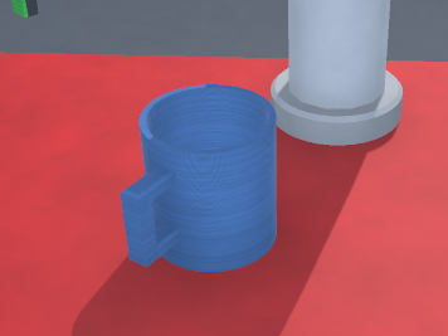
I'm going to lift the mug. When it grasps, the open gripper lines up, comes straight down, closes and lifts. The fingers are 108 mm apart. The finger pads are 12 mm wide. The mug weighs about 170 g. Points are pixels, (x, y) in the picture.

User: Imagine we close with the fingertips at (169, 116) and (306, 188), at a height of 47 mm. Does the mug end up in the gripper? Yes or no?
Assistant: Yes
